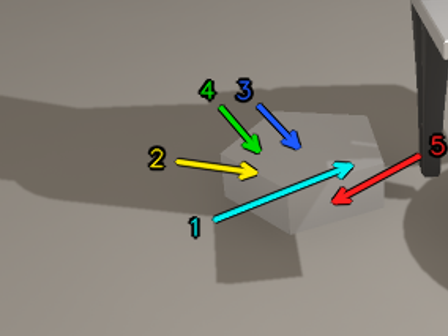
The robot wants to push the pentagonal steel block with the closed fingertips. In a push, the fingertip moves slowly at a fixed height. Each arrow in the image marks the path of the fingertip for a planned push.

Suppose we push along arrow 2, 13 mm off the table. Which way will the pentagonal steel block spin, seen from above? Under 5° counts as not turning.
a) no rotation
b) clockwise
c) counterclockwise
c
